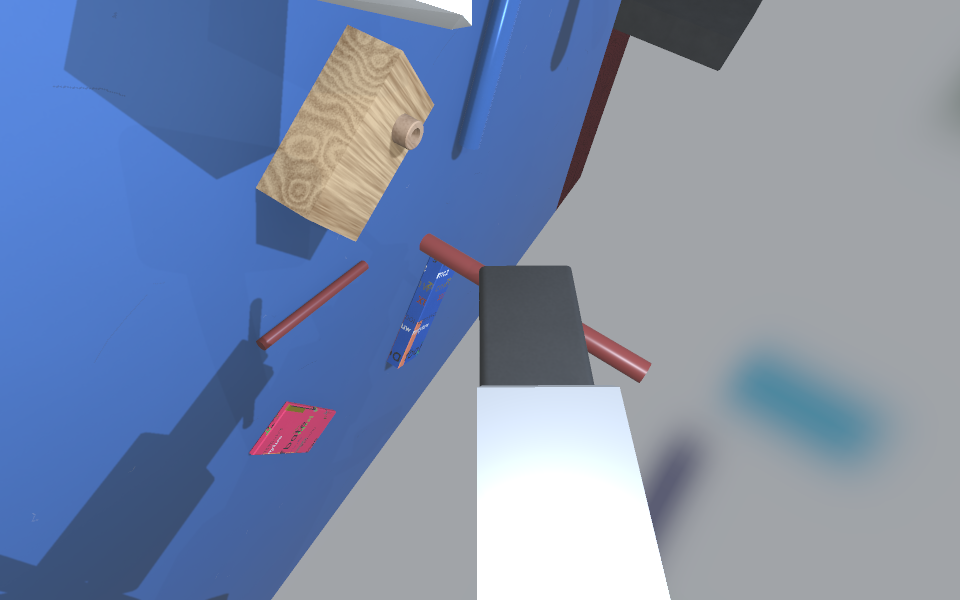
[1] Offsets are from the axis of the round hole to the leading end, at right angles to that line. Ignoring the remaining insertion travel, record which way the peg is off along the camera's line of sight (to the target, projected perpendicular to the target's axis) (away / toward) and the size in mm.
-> Toward, 35.7 mm
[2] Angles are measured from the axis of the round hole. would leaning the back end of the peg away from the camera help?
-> yes
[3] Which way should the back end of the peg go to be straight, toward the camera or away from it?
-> Away from the camera, by 5°.
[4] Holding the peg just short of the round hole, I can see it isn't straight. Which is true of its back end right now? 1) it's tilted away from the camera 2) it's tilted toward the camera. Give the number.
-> 2
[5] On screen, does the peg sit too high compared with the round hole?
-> No
